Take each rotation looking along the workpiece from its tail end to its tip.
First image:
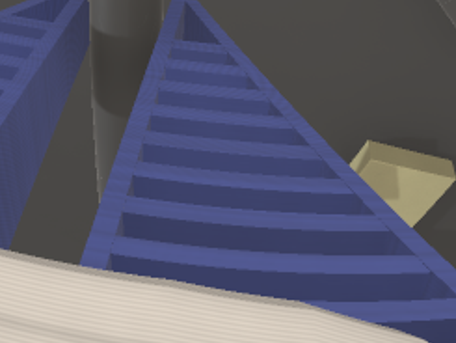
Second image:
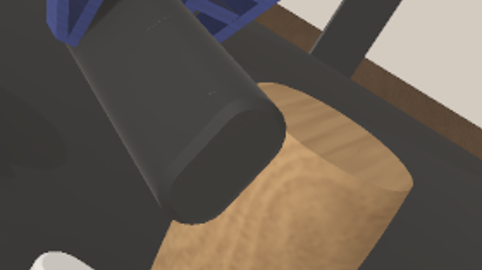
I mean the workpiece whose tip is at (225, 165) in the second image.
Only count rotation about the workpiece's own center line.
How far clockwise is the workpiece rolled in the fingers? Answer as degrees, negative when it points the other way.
-15
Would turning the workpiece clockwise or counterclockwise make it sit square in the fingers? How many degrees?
15° clockwise
